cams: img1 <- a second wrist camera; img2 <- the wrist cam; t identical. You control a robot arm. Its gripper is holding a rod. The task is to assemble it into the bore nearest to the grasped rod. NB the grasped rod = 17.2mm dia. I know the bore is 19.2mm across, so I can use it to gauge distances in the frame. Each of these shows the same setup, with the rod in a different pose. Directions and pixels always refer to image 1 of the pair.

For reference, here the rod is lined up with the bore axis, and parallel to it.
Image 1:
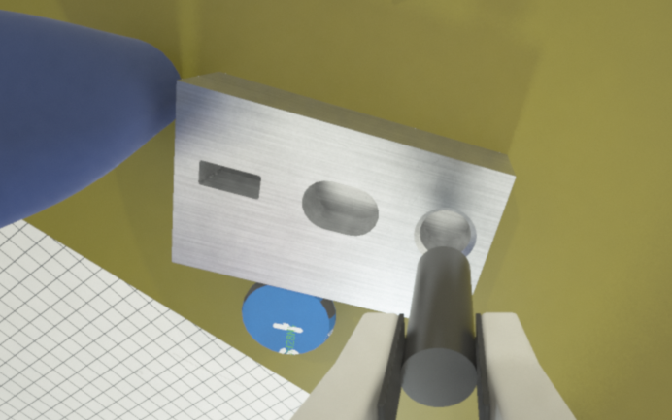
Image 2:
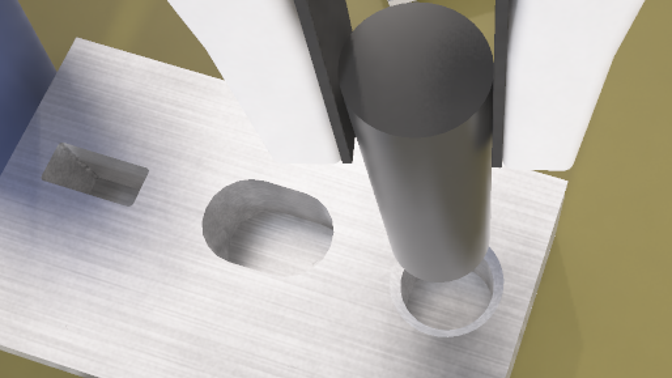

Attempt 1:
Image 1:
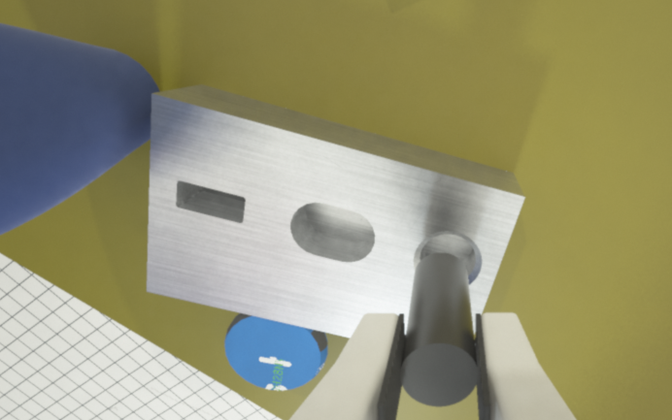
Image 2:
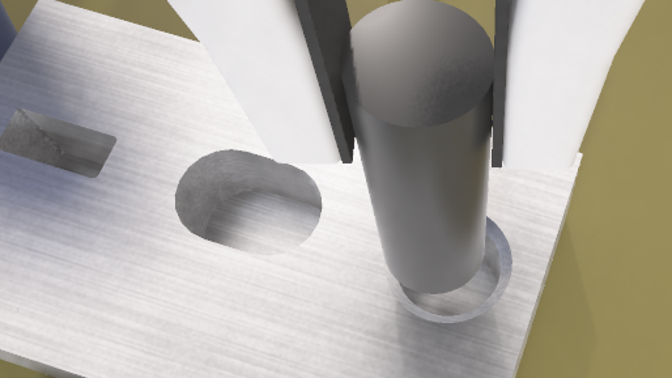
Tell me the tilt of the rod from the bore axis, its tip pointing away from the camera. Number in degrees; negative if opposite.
2.1
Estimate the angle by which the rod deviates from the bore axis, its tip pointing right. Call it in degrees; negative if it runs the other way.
-0.6
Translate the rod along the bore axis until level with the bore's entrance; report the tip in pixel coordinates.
(441, 264)

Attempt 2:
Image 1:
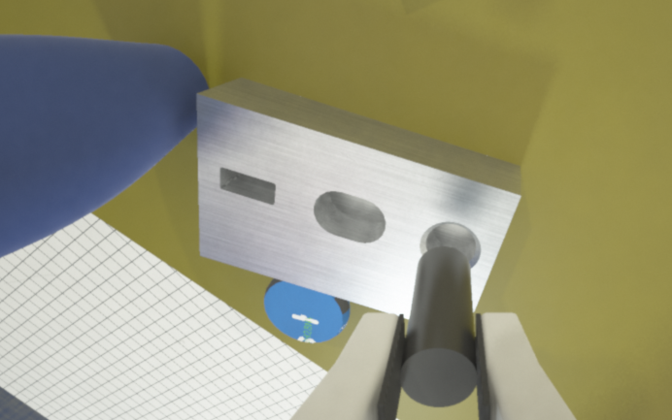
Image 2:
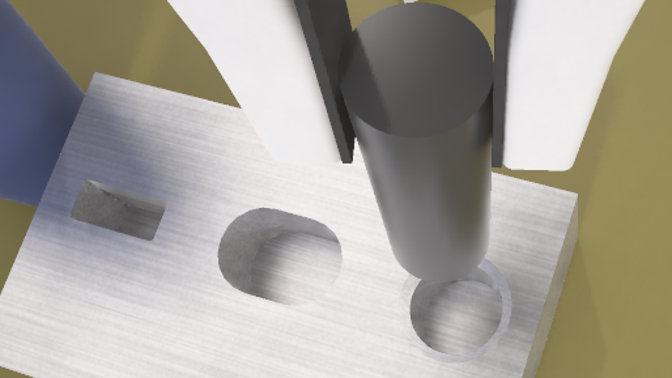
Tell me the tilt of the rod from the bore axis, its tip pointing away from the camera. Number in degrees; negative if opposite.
6.0
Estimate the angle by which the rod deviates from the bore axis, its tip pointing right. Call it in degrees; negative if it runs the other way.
-5.8
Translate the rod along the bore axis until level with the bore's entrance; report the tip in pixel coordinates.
(453, 232)

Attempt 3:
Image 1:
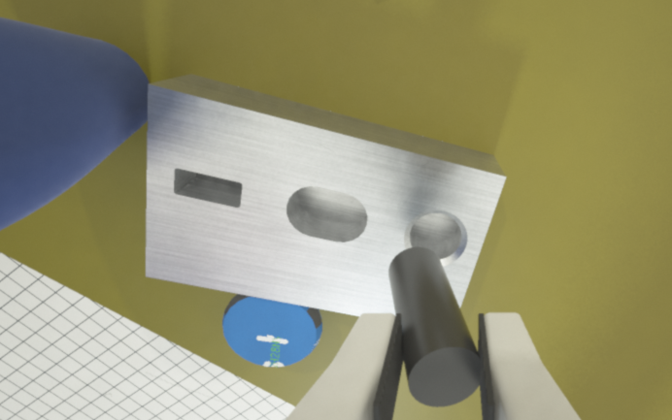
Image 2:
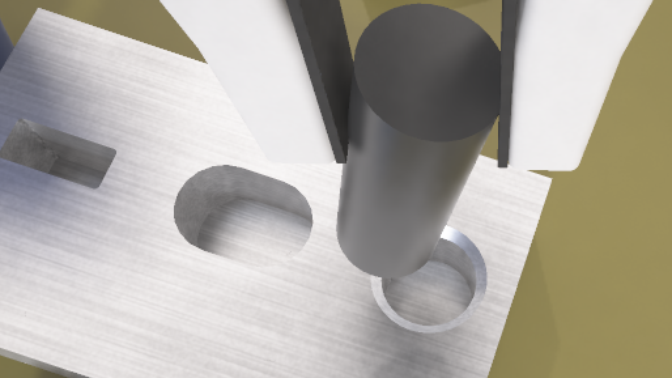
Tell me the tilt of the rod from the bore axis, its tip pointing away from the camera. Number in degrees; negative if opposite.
-0.3
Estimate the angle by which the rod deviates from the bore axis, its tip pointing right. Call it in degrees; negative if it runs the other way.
-8.6
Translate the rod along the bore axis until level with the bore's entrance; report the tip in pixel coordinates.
(415, 239)
